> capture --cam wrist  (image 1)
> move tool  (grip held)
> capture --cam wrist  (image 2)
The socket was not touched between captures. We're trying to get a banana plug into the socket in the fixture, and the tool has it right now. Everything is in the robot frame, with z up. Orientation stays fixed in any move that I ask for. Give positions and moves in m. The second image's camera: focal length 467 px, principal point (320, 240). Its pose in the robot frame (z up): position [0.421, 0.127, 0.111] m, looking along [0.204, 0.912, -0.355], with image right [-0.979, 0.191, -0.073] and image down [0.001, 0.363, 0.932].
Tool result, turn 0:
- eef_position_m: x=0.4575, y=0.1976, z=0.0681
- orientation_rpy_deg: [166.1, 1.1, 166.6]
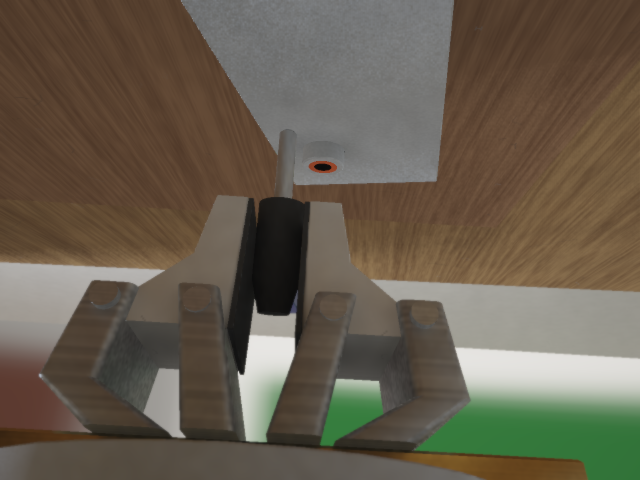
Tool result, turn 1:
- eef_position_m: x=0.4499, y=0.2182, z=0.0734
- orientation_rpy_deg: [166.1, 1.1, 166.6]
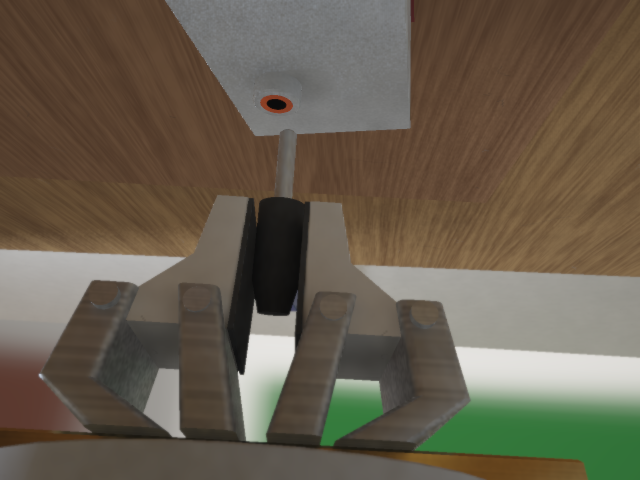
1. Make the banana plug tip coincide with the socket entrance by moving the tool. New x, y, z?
x=0.4532, y=0.2170, z=0.0663
